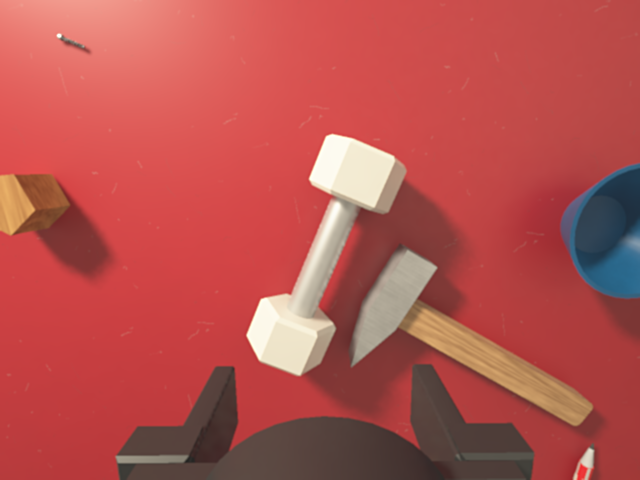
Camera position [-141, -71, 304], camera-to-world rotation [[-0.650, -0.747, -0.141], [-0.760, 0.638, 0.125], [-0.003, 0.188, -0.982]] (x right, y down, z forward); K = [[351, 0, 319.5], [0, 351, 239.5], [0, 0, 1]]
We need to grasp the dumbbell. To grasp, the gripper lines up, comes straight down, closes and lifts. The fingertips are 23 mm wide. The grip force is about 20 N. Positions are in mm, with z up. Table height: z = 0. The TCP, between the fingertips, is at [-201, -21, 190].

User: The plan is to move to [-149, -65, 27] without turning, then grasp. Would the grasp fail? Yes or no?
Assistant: Yes

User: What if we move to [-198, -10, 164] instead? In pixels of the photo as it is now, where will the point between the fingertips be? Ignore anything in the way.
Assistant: [299, 366]

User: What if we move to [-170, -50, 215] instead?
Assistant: [331, 304]
